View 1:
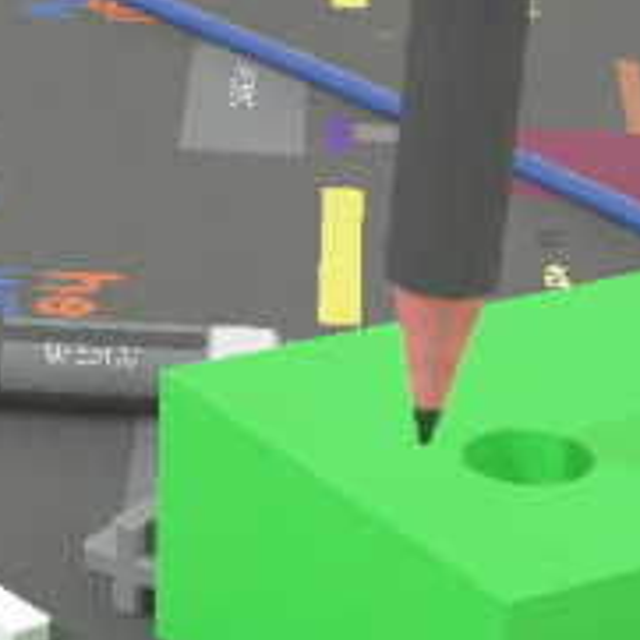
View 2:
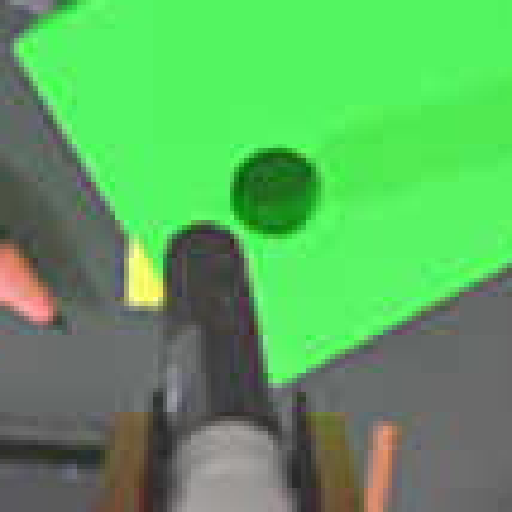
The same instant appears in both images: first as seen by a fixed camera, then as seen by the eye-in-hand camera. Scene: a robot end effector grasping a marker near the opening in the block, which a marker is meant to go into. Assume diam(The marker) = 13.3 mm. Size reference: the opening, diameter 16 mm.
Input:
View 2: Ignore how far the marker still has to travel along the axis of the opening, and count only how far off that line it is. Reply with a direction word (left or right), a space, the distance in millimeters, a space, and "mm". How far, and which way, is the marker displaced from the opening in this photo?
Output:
left 12.9 mm

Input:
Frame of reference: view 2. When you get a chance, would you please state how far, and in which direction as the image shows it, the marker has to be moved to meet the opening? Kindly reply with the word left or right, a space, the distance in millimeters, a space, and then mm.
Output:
right 12.9 mm

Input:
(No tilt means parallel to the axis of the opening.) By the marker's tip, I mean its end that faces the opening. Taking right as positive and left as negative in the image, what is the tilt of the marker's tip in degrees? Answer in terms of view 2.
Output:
-2°

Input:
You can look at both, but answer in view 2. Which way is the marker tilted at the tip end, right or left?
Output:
Left

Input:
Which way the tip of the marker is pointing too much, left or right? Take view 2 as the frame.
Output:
It points too much to the left.

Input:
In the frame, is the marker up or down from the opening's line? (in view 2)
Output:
It's down from the line in the frame.
